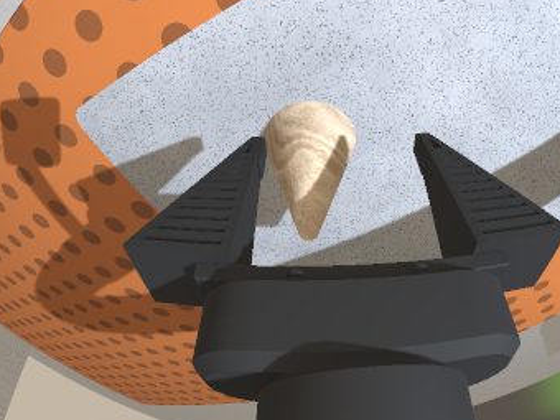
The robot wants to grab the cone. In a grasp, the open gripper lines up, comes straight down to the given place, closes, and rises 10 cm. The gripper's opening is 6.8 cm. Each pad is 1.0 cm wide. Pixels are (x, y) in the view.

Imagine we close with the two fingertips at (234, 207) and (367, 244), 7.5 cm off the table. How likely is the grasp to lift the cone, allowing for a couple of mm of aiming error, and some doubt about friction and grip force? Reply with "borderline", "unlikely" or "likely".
borderline
